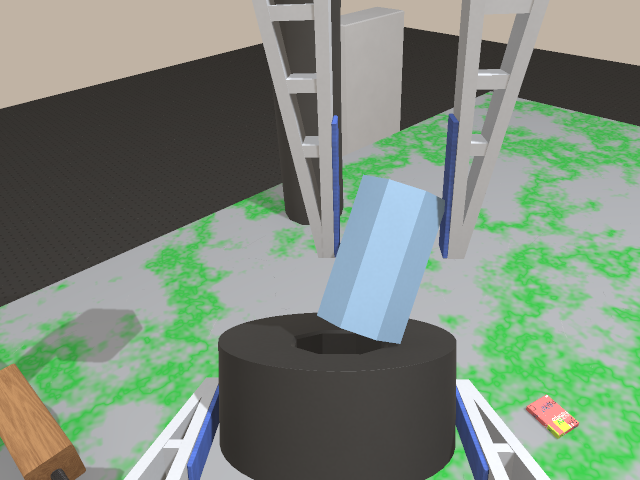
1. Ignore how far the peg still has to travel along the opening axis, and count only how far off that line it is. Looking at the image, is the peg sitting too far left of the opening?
No

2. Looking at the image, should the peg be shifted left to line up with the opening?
Yes

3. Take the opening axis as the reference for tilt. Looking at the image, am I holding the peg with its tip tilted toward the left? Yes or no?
Yes

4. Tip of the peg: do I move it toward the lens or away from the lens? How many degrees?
Away from the lens, 3.1°

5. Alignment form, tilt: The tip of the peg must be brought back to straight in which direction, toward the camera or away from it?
The tip must be brought back 3.1° away from the camera.
